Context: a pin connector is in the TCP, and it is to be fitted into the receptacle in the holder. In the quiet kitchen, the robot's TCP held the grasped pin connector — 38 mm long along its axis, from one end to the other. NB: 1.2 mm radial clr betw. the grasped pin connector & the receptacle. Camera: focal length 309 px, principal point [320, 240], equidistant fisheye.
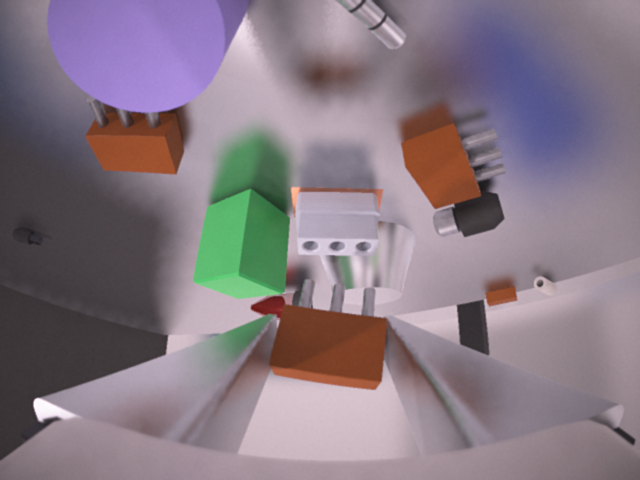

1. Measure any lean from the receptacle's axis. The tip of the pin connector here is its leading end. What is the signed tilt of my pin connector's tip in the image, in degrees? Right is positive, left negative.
8°
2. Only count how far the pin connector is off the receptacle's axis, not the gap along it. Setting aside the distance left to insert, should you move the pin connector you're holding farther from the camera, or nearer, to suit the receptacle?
Farther
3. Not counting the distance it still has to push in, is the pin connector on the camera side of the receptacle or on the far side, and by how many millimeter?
On the camera side, 4.6 mm.
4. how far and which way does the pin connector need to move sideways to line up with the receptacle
0.8 mm left
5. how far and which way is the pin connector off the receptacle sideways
0.8 mm right
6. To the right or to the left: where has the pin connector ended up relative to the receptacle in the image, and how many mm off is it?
To the right, 0.8 mm
